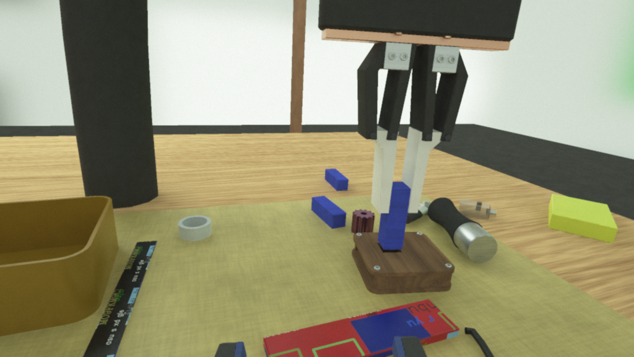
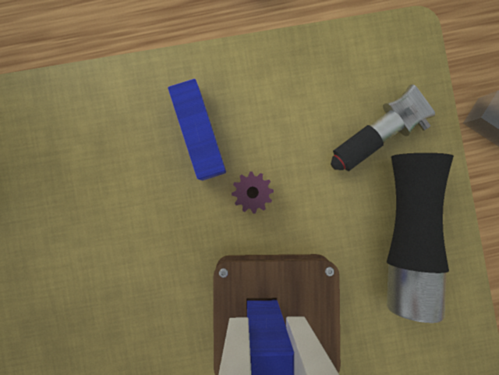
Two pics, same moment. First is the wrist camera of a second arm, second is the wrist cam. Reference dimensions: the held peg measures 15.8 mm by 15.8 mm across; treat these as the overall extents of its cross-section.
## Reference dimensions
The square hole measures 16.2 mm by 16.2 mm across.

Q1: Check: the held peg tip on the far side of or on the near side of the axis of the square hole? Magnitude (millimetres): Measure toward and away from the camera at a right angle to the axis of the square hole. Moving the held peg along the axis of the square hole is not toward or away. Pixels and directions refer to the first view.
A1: 0.2 mm to the near side
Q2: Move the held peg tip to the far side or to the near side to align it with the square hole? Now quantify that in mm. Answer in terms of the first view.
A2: 0.2 mm to the far side
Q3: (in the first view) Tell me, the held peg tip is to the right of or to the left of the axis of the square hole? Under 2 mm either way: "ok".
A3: ok
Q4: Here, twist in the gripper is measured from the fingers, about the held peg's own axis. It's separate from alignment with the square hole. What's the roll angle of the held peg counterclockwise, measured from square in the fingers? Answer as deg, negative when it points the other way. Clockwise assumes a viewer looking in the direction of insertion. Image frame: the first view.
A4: 0
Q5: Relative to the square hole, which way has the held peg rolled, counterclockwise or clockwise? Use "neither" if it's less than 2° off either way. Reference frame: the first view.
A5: neither
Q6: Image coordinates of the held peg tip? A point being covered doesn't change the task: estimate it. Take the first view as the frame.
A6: [389, 245]
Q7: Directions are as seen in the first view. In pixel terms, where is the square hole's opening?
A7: [389, 247]
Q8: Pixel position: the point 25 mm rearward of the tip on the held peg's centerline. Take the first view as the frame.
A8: [393, 217]
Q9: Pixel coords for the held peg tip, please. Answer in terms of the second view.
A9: [262, 315]
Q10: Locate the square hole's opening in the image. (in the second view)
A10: [261, 313]
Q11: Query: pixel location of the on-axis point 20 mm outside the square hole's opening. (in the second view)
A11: [264, 330]
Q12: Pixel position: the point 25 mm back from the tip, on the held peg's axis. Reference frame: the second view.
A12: [265, 338]
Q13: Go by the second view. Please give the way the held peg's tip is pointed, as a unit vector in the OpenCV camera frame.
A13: [-0.03, 0.02, 1.00]
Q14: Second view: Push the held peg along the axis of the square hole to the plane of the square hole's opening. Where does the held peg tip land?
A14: [261, 313]
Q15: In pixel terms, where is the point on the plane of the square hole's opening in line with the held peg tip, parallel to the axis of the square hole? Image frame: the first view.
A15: [389, 247]
